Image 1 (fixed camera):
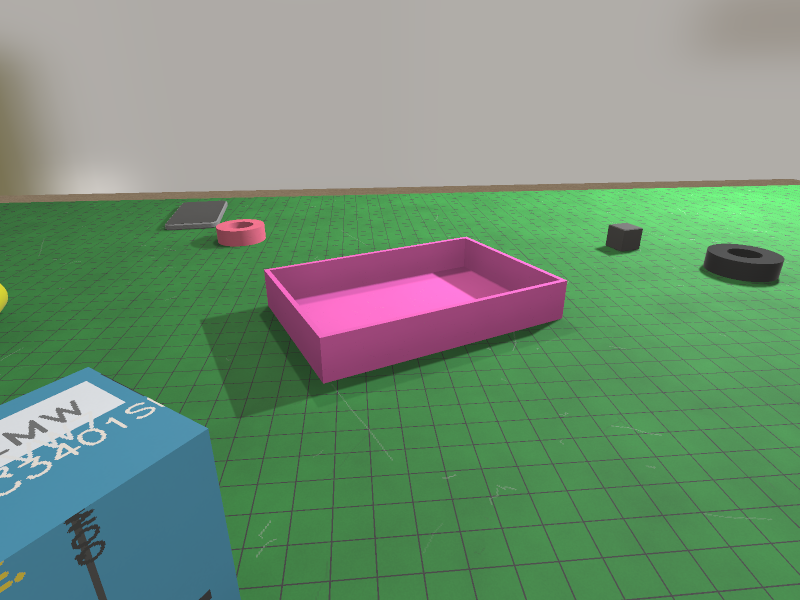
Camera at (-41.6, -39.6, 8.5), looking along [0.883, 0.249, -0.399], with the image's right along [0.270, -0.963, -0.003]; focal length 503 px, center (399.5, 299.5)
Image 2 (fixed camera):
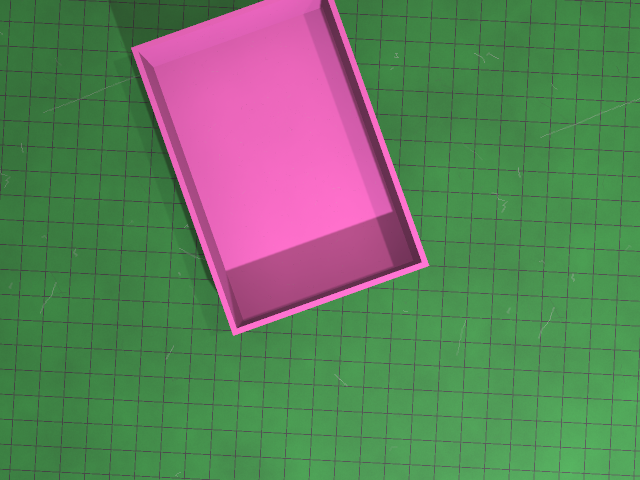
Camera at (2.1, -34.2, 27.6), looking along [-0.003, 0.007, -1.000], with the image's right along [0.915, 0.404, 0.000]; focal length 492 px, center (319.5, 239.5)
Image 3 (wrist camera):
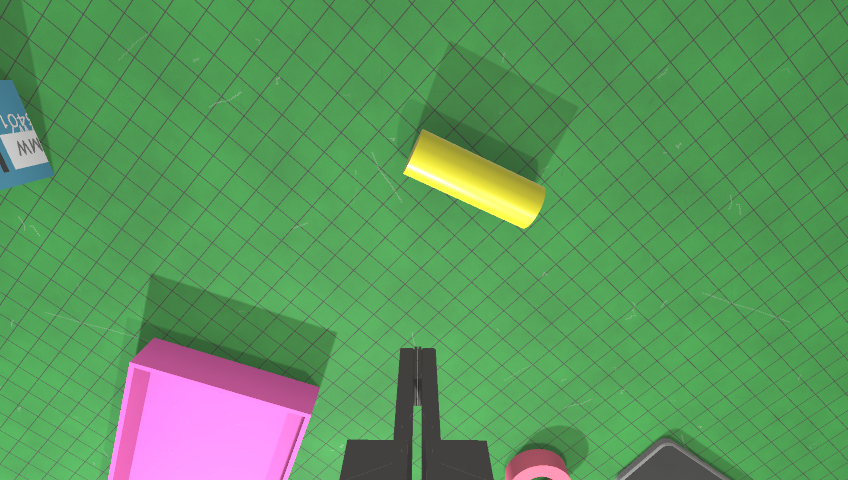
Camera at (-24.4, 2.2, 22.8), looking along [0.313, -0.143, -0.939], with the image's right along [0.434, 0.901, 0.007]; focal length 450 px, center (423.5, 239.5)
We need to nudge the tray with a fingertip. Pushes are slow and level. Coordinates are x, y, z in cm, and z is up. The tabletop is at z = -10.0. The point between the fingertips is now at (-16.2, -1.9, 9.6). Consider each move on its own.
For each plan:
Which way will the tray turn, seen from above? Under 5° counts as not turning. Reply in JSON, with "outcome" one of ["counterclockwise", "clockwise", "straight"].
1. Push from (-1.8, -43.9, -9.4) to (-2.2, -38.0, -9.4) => {"outcome": "counterclockwise"}
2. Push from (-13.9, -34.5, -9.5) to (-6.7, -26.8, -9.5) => {"outcome": "clockwise"}
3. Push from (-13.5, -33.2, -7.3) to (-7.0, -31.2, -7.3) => {"outcome": "straight"}
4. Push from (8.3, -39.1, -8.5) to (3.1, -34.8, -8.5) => {"outcome": "straight"}
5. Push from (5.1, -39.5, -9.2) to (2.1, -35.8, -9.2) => {"outcome": "straight"}
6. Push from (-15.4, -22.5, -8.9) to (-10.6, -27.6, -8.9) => {"outcome": "counterclockwise"}
